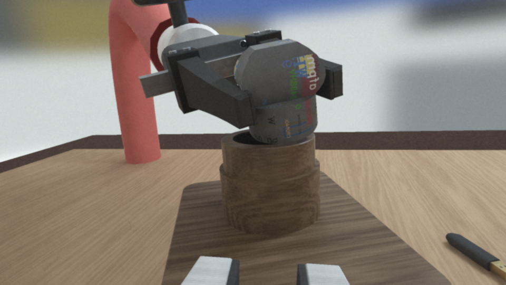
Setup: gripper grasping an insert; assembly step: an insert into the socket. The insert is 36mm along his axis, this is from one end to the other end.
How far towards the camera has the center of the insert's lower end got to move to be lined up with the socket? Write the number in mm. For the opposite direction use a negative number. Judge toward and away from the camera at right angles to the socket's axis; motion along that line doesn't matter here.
-2.4
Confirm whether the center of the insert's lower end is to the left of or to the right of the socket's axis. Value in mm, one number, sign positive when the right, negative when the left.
7.3
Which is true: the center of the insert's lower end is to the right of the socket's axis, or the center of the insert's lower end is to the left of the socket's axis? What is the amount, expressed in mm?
Right, 7.3 mm
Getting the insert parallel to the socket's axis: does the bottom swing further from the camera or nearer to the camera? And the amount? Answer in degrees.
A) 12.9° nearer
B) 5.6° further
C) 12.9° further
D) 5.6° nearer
A
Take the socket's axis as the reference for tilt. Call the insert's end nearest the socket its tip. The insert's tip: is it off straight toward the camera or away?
Away, by 12.9°.
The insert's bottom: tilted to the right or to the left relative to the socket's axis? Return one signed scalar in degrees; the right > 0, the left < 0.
4.9
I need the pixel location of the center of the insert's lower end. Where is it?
(283, 128)
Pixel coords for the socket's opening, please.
(267, 135)
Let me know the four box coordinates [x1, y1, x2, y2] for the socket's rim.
[234, 129, 301, 144]
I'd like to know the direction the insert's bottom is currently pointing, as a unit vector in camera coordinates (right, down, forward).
[0.16, 0.88, 0.44]
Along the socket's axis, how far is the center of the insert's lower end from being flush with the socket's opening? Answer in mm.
3.6 mm
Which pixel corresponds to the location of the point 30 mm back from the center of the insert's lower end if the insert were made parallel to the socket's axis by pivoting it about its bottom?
(280, 58)
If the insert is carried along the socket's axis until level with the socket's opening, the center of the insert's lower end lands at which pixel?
(283, 136)
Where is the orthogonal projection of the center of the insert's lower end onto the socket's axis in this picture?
(267, 128)
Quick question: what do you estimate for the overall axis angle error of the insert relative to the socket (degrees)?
13.8°
